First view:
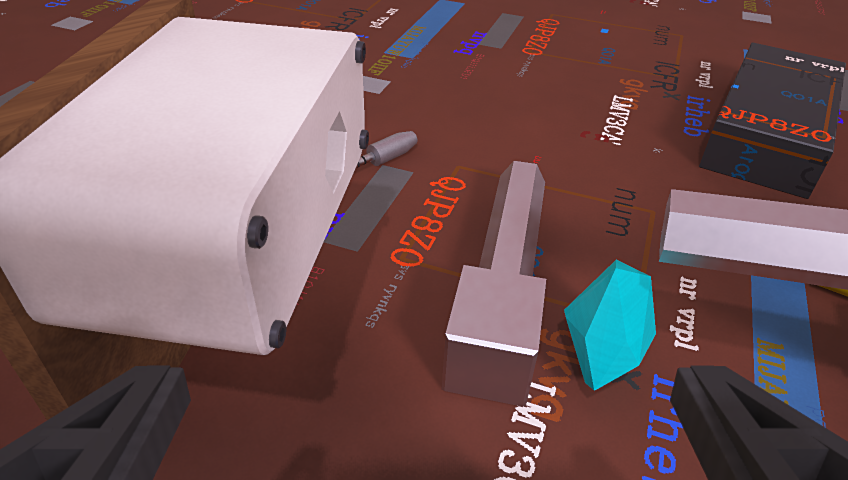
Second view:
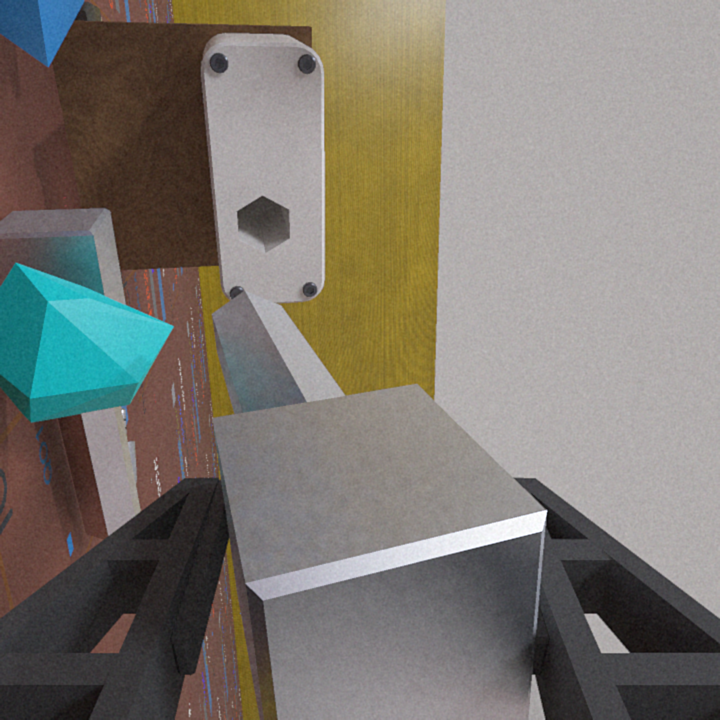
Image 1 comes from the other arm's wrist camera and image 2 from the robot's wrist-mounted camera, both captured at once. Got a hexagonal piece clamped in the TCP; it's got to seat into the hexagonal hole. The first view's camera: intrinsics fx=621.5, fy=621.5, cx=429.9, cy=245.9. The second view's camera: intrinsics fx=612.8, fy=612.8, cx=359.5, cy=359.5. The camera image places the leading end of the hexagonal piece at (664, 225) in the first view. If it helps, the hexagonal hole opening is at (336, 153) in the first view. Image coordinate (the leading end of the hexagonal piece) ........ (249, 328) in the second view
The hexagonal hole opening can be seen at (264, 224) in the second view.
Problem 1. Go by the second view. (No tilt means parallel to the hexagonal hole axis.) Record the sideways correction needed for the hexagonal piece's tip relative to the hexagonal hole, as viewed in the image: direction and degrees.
Right, 7°

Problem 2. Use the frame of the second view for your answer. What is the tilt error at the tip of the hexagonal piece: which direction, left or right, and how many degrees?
Left, 7°

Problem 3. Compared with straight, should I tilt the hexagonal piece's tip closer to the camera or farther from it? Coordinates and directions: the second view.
Closer to the camera.

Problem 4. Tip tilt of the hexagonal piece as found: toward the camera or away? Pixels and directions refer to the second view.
As found, the tip is tilted 9° away from the camera.

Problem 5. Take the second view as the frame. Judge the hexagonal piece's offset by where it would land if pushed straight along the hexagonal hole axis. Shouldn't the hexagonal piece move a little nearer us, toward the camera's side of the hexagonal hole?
No

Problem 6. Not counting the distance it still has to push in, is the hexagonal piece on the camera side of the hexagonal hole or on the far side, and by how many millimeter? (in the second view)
On the camera side, 3.4 mm.

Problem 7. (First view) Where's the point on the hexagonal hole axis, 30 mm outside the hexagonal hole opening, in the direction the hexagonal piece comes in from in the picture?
(459, 166)

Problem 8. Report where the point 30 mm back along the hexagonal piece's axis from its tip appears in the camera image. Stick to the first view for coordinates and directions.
(806, 244)

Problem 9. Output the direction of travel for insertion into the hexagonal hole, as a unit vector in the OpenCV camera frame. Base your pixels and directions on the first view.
[-0.99, -0.12, 0.09]

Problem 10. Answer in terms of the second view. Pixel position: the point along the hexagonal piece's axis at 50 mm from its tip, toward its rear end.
(295, 427)

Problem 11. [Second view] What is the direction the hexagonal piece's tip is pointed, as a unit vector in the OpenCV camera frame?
[-0.30, -0.34, 0.89]

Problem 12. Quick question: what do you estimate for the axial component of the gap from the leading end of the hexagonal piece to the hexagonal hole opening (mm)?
79.9 mm

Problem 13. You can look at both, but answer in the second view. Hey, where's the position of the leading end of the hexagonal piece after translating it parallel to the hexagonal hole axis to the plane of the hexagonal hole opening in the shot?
(237, 218)

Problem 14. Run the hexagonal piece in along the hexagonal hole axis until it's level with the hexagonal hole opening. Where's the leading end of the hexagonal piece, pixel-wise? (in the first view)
(336, 187)

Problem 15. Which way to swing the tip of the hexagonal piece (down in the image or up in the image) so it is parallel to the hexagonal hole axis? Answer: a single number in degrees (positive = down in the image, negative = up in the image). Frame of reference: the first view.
1
